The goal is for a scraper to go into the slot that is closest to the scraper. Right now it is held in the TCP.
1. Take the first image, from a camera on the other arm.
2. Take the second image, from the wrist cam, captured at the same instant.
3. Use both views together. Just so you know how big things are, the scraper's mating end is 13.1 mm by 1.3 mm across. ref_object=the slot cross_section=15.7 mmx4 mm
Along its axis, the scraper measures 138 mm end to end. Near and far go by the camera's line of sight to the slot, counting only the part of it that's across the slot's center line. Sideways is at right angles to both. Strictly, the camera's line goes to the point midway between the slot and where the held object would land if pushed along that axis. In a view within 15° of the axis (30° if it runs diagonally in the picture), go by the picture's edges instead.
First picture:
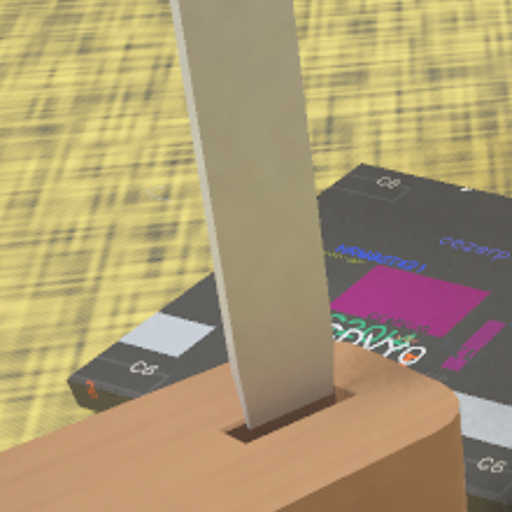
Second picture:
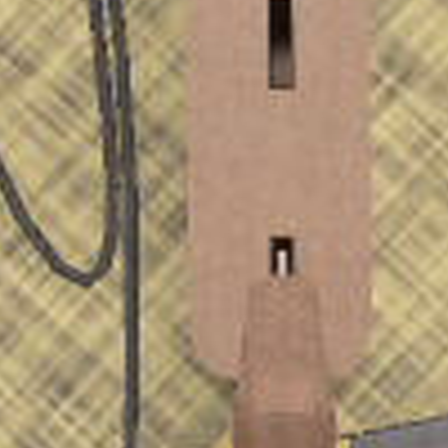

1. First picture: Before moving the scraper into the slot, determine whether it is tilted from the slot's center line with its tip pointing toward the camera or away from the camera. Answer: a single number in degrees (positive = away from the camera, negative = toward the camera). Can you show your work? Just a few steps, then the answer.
If it were straight, the scraper would be seen about 60° from end-on
It's seen about 60° from end-on
Its rear end leans 60 - 60 = 0°
So: 0
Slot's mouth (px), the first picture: (291, 410)
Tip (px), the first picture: (291, 409)
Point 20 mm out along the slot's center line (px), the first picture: (269, 257)
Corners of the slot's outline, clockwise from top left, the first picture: (223, 429), (334, 382), (356, 392), (246, 441)
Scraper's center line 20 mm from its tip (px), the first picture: (269, 256)
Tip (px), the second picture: (282, 285)
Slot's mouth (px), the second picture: (282, 284)
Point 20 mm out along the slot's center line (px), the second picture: (283, 303)
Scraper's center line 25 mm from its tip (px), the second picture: (283, 309)
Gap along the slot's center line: 0.2 mm
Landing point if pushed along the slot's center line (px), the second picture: (282, 284)
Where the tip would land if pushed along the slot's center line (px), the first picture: (291, 410)
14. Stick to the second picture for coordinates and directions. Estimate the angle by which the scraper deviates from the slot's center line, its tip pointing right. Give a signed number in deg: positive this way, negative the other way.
0
